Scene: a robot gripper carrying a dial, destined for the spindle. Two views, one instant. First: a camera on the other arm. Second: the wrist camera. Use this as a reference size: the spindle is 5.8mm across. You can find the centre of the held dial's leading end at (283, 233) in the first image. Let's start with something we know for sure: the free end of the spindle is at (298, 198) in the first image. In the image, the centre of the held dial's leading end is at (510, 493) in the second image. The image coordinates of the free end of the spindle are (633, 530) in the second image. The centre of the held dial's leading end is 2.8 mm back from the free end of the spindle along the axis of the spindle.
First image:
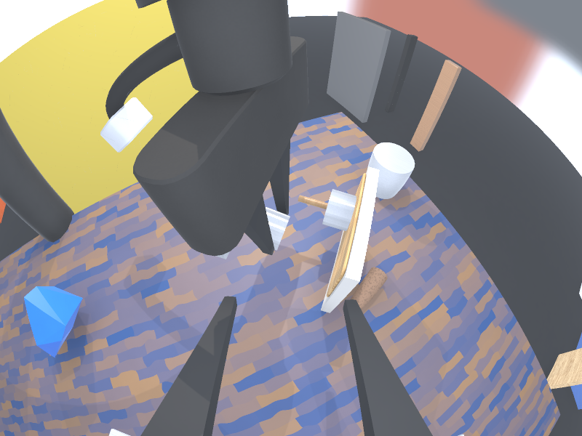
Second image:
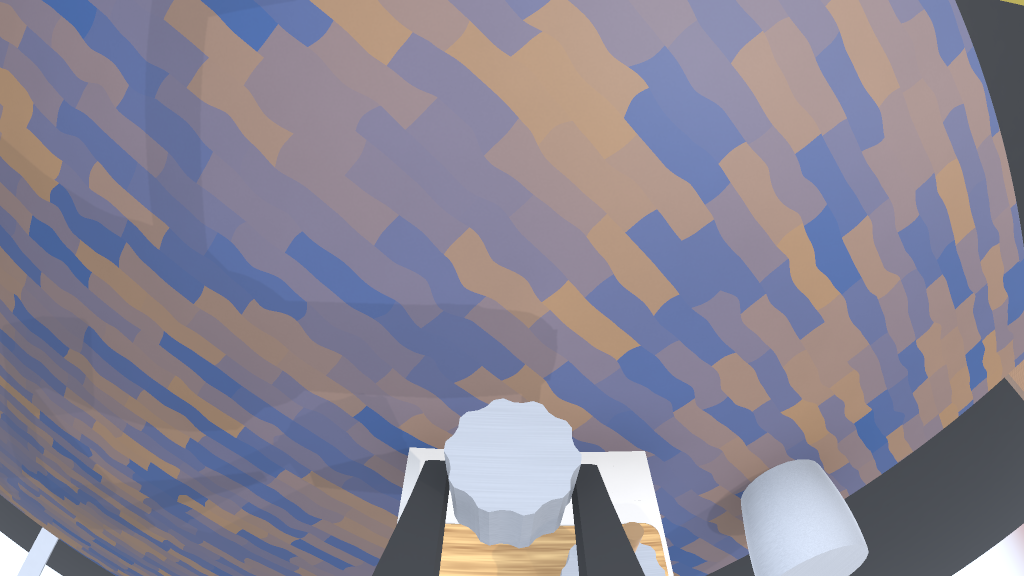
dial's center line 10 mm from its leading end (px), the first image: (272, 229)
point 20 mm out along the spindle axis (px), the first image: (277, 192)
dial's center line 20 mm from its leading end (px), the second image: (512, 457)
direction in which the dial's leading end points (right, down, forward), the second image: [-0.03, 0.74, 0.67]
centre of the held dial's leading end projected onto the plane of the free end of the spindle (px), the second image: (509, 499)
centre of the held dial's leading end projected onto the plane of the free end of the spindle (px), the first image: (286, 234)
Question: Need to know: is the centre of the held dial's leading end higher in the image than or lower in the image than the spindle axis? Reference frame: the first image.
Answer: lower
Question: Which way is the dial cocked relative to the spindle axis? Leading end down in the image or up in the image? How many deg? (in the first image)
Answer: down, 4°
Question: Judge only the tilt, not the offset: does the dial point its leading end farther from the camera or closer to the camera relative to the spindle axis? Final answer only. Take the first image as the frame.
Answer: farther
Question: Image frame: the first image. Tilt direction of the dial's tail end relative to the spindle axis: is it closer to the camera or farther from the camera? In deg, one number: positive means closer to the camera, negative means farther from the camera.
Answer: 9
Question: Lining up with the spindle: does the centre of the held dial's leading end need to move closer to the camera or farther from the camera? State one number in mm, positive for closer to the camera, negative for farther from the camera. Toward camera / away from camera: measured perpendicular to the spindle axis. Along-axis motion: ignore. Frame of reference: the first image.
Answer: -7.9
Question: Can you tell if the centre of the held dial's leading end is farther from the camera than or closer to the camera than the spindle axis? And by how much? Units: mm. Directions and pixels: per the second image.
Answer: farther, 1.8 mm
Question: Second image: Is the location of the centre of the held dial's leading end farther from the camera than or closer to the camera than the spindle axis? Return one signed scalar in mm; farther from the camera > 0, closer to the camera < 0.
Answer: 1.8
